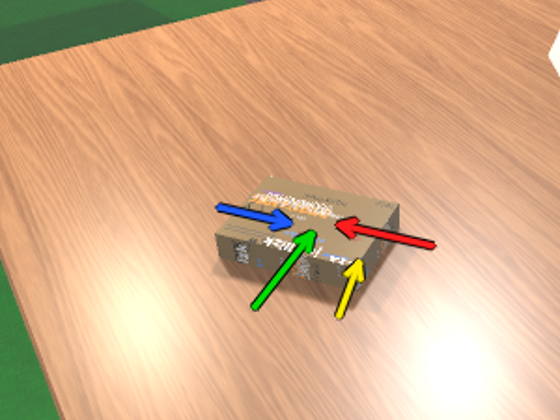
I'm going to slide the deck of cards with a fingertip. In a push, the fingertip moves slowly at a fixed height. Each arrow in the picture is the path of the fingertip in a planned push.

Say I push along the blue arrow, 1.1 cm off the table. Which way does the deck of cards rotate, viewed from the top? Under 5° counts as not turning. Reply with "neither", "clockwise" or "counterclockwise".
neither
